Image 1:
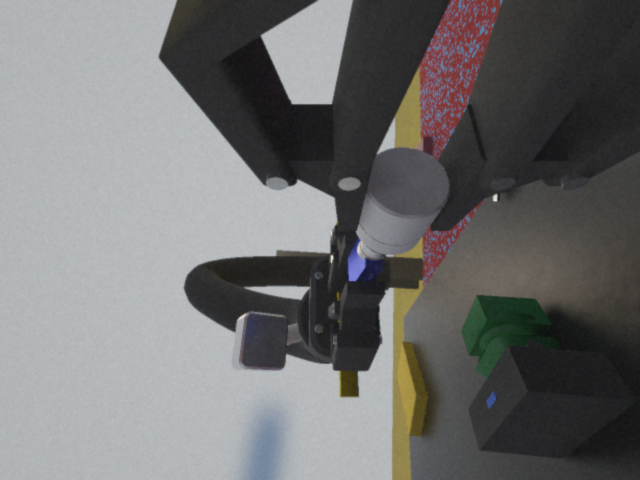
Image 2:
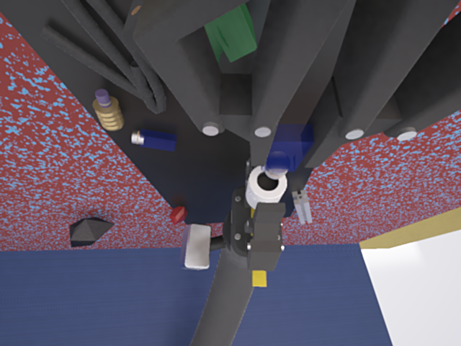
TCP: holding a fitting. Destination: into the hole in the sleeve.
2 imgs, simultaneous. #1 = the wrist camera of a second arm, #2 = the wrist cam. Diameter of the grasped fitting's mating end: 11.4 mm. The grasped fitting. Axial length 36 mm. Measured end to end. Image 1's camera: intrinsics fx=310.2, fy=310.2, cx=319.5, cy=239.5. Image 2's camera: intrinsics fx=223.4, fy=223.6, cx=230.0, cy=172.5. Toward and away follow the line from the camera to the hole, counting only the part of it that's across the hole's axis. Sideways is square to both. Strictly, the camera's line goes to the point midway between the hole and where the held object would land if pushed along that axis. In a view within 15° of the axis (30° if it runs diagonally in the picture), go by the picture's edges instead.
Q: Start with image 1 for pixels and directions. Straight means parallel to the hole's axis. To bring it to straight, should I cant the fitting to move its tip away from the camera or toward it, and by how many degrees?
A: Tip toward the camera, 4.4°
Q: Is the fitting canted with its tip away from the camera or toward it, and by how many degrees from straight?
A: Tip away from the camera, 4.4°
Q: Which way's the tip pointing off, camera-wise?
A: Away from the camera.
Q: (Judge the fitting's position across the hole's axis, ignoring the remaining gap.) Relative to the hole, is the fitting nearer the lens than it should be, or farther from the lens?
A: Farther
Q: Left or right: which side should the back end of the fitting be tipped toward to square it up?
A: Right
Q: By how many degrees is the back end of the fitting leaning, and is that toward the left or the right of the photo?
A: 5.5°, toward the left.
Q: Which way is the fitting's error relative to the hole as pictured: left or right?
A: Left
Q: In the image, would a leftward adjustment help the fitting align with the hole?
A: No
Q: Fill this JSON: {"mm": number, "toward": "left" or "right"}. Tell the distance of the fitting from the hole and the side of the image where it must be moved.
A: {"mm": 1.0, "toward": "right"}
